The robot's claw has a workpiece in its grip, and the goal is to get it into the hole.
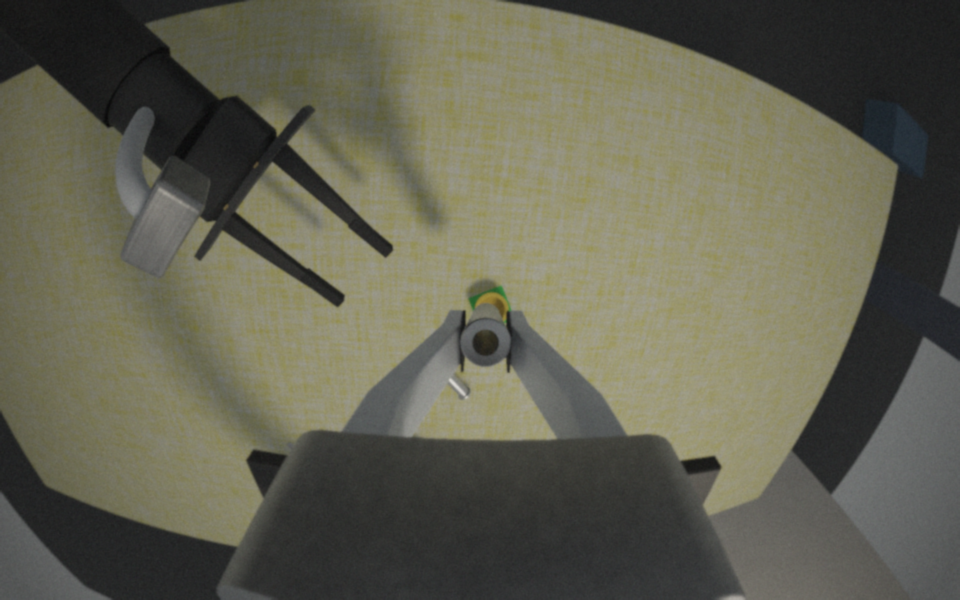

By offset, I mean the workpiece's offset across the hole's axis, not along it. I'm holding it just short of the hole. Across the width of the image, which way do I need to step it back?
To the right.
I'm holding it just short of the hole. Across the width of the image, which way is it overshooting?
To the left.
